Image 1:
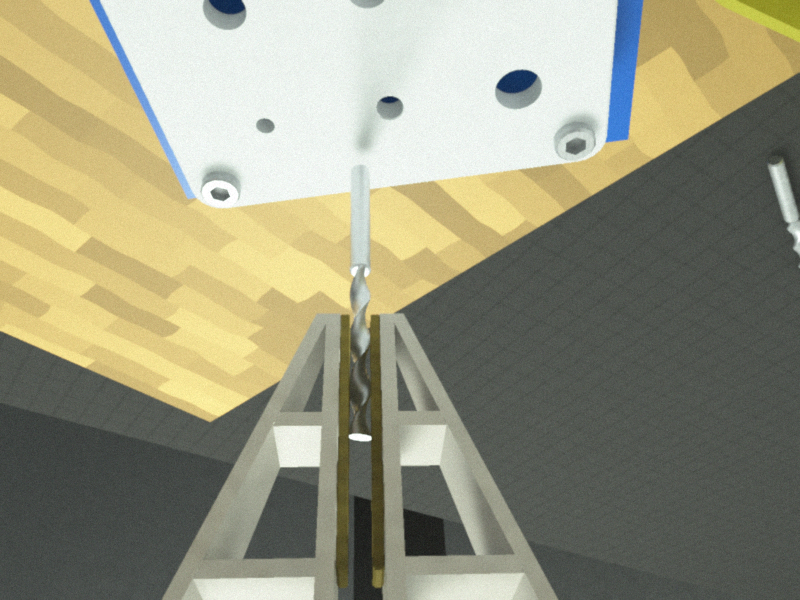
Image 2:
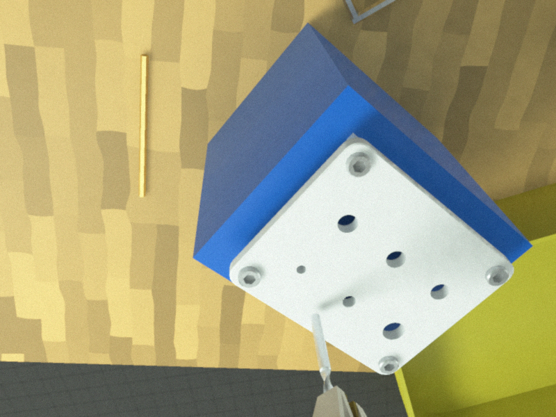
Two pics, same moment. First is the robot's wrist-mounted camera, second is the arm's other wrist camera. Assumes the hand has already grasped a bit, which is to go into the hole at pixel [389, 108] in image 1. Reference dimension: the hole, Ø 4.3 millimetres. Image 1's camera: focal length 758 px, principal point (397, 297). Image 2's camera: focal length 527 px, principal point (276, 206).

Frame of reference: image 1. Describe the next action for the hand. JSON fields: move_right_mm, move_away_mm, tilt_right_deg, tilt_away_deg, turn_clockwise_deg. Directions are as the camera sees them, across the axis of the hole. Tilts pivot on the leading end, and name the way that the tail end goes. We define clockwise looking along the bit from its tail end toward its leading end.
{"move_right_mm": 5.0, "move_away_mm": -10.3, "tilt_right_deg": 0, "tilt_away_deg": 0, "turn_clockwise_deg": 0}
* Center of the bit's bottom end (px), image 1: (360, 170)
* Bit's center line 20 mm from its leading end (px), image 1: (360, 260)
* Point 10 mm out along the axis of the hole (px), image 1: (391, 149)
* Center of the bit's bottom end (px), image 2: (315, 316)
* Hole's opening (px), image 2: (349, 301)
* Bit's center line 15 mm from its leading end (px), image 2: (321, 351)
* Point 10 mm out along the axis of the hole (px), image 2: (355, 323)
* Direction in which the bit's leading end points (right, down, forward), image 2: [-0.06, -0.49, 0.87]
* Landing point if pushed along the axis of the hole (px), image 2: (313, 310)
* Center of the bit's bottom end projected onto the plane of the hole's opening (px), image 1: (360, 159)
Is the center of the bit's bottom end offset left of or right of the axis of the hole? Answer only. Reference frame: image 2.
Left
